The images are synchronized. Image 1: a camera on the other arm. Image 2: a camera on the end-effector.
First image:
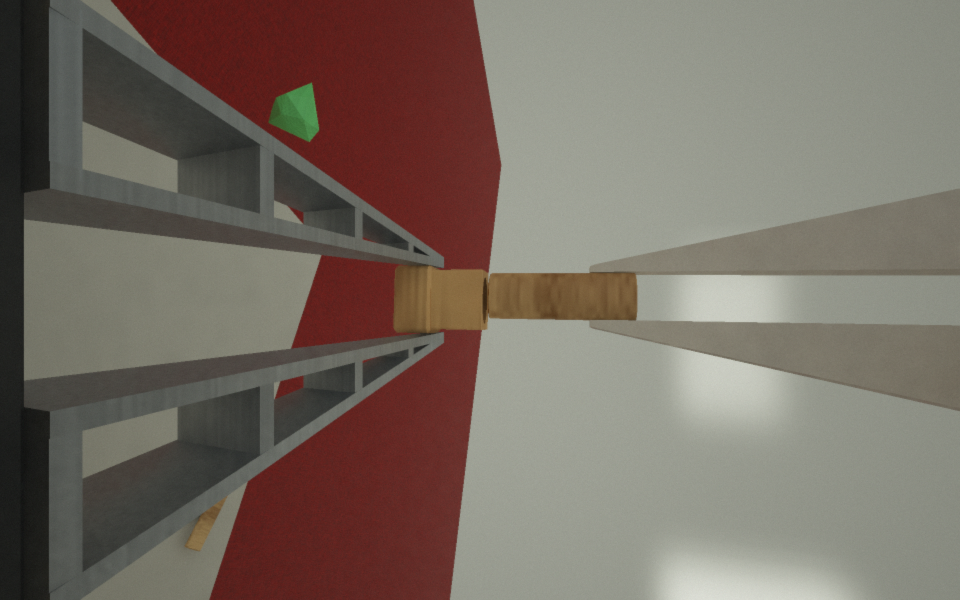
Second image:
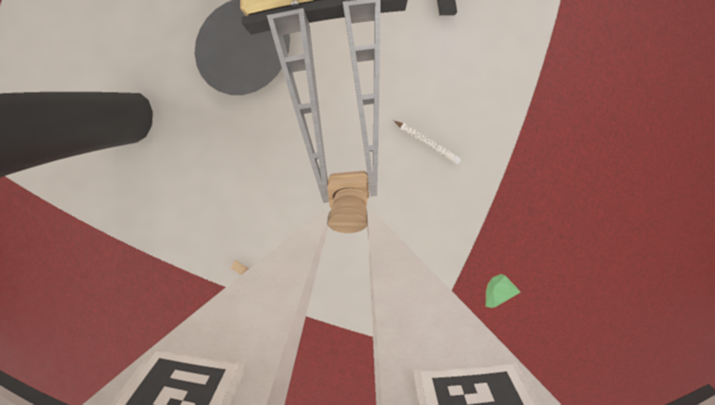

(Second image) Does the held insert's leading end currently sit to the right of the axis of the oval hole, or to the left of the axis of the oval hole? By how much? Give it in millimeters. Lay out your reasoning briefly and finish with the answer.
Tip at (350, 195), oval hole at (347, 195)
Gap along the axis ≈ 1.7 mm
Pushed straight in, it lands at (350, 195)
Its miss has a component of 3.1 px to the right
Scale that way ≈ 1.91 px/mm
Offset = 3.1 / 1.91 = 1.6 mm
Final answer: 1.6 mm right
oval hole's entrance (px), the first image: (484, 300)
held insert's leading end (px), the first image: (489, 295)
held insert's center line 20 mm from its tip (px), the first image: (548, 296)
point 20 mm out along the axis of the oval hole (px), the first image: (543, 301)
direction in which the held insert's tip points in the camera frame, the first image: [-0.98, -0.01, 0.20]
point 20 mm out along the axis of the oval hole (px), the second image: (346, 205)
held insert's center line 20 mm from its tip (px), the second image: (349, 205)
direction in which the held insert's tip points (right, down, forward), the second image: [0.01, -0.25, 0.97]
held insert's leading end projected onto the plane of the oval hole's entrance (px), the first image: (484, 295)
